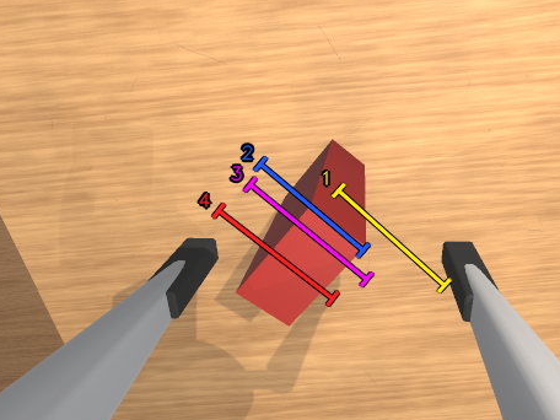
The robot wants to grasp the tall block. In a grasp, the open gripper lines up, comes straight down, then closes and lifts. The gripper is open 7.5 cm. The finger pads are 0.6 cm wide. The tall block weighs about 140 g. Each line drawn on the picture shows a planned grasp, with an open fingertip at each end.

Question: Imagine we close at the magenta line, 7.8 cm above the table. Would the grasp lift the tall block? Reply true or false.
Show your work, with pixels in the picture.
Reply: Open fingertips: (250, 184) and (366, 279)
Way in: clear.
The fingers overlap it by 3.1 cm from their tips.
Width at the pads: 2.7 cm
Once gripped, the pads press on it head-on.
Weight: about 140 g
Center of mass: (315, 214), 0.2 cm horizontally from the middle of where it's gripped
The pads can hold that.
Answer: true
